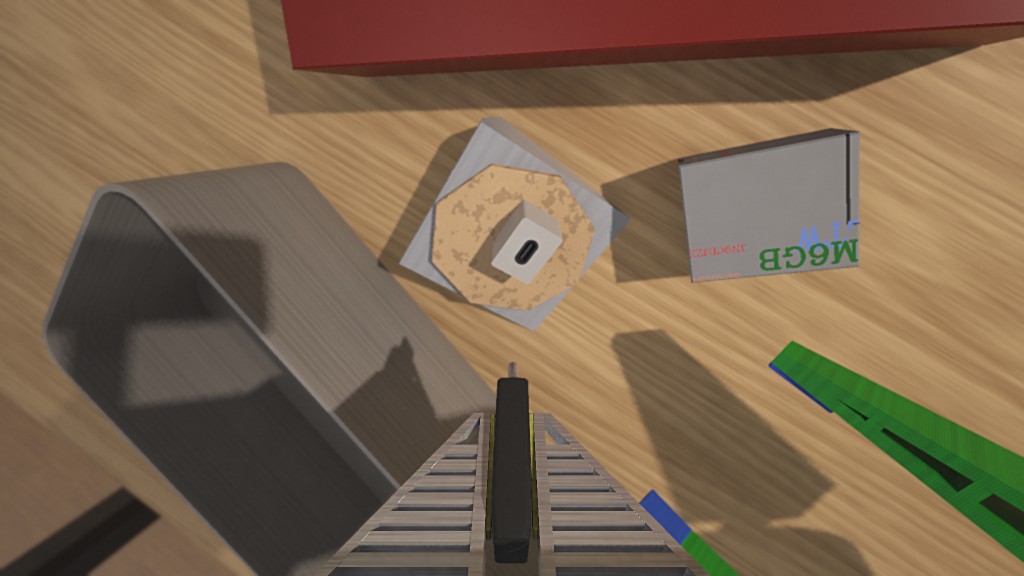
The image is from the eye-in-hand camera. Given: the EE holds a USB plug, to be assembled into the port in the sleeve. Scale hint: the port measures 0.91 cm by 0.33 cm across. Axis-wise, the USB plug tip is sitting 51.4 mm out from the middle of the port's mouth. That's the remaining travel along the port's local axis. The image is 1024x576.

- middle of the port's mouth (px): (526, 252)
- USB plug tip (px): (512, 373)
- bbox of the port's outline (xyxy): [517, 242, 535, 262]
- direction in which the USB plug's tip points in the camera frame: [0.01, -0.55, 0.84]
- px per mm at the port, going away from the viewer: 2.5
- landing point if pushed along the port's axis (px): (513, 269)
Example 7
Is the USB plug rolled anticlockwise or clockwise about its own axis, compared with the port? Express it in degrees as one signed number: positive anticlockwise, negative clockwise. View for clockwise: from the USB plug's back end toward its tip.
33
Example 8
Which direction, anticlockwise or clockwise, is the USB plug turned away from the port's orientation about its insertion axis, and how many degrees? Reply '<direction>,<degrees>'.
anticlockwise,33
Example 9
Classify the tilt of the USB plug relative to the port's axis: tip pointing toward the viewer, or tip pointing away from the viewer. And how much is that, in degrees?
1° away
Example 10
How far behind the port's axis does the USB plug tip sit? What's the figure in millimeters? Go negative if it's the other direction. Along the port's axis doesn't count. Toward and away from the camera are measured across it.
7.1
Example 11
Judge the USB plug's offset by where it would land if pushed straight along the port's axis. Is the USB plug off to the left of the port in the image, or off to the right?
It's off to the left.
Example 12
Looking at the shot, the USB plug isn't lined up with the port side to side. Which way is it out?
Left
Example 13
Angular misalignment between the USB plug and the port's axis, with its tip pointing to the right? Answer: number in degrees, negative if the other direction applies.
0
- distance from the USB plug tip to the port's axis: 8.6 mm
